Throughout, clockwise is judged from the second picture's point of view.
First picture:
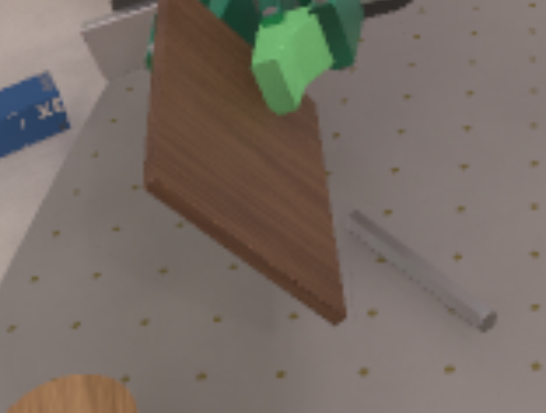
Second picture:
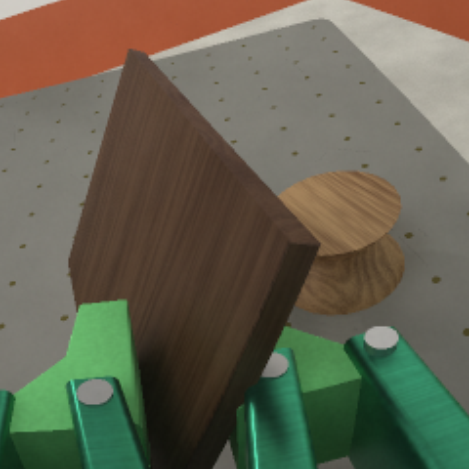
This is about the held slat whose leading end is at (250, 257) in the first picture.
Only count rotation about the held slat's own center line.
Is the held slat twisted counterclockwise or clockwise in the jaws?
Clockwise

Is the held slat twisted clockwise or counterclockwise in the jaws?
Clockwise
